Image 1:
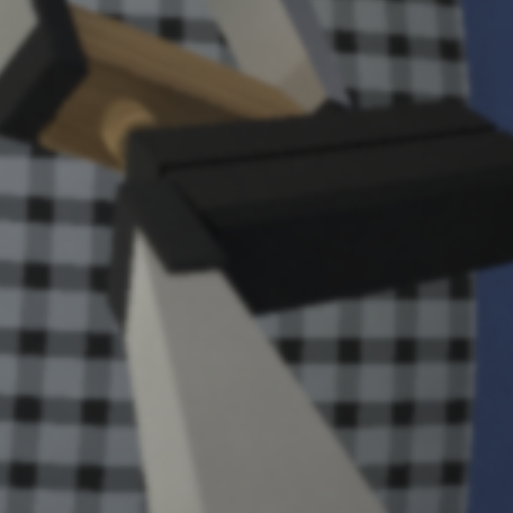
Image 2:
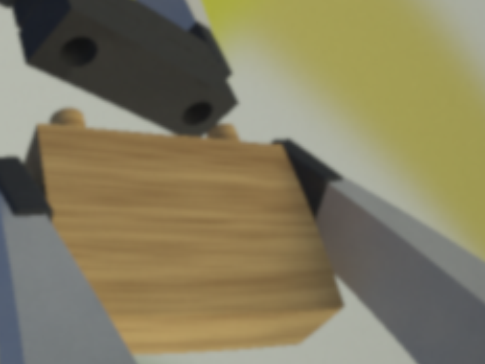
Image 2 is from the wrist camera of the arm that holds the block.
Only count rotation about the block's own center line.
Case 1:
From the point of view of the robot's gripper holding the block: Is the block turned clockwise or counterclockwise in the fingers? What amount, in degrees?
1.0° clockwise
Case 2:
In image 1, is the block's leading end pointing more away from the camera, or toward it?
toward
